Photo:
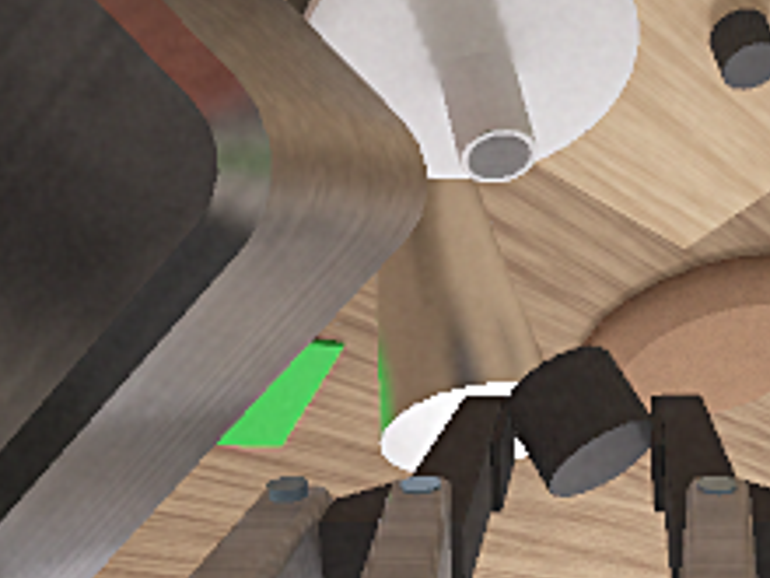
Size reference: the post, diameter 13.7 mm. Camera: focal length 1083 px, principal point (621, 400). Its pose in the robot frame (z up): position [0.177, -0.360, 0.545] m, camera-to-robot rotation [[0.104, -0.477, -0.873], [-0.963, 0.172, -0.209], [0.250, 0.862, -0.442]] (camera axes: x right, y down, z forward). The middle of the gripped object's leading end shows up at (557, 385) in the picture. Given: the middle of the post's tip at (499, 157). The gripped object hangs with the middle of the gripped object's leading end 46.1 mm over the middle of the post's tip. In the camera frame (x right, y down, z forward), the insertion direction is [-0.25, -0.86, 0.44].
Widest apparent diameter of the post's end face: 80 px
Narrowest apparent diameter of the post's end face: 53 px
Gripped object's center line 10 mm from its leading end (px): (590, 436)
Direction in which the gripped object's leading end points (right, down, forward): [-0.50, -0.77, 0.38]
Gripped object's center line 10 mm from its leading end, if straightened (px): (572, 442)
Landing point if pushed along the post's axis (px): (497, 153)

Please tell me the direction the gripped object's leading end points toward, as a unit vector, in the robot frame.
[-0.02, 0.27, -0.96]

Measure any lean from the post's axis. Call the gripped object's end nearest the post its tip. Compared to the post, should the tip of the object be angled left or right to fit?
Right.

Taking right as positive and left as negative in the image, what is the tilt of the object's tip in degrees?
-16°

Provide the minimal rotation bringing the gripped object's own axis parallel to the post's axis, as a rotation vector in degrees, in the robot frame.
[-16, -1, 0]

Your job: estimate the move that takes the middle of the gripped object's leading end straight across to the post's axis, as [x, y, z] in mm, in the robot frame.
[-0.9, -0.3, 0.0]

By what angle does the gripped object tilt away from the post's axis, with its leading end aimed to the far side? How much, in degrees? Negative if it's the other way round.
-2

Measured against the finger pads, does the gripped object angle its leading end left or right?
Left
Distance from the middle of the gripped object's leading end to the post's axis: 1.0 mm
